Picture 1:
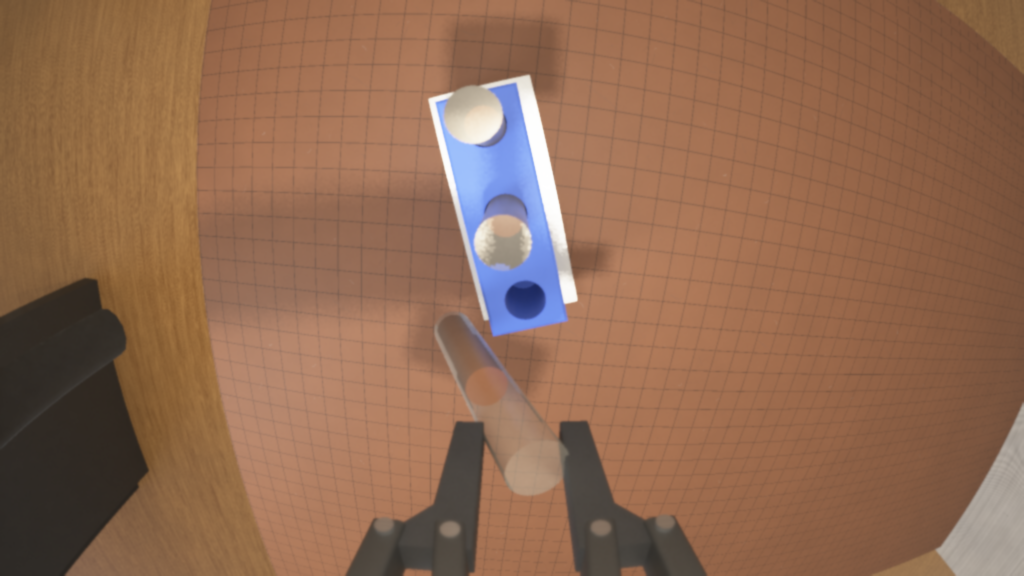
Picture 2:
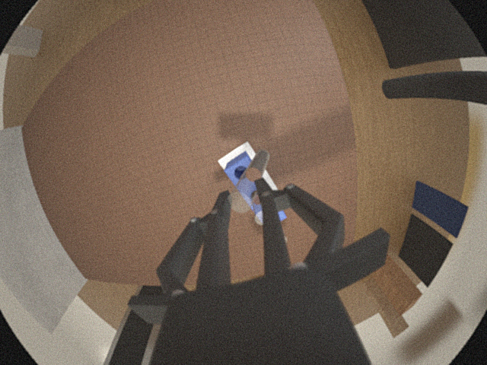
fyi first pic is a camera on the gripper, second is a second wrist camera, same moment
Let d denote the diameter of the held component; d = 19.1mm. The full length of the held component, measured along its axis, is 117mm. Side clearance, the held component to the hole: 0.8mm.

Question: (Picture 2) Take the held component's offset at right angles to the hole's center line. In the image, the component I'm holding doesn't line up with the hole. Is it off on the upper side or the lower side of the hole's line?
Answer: upper

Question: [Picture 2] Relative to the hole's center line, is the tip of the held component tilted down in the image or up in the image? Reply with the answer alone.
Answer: Up

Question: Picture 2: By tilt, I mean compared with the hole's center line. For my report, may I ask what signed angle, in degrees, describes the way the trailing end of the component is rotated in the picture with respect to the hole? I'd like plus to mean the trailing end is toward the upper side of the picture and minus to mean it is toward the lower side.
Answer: -8.6°

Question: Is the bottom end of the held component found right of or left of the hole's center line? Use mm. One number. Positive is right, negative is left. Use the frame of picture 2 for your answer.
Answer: 29.3

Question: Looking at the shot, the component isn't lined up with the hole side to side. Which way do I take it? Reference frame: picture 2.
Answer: Left
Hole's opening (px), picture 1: [525, 300]
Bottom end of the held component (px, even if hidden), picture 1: [452, 329]
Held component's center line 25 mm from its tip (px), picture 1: [463, 347]
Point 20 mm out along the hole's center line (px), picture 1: [526, 314]
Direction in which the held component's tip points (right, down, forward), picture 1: [-0.31, -0.24, 0.92]
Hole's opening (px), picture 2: [241, 172]
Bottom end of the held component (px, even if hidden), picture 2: [262, 155]
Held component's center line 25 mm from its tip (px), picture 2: [259, 161]
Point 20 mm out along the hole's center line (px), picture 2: [241, 176]
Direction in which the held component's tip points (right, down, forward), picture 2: [0.25, -0.45, 0.86]
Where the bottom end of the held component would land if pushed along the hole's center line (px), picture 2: [262, 155]
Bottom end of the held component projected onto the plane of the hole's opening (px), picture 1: [453, 325]

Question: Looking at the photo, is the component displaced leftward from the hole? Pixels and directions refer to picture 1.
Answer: Yes

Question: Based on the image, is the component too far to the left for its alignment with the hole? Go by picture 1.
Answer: Yes
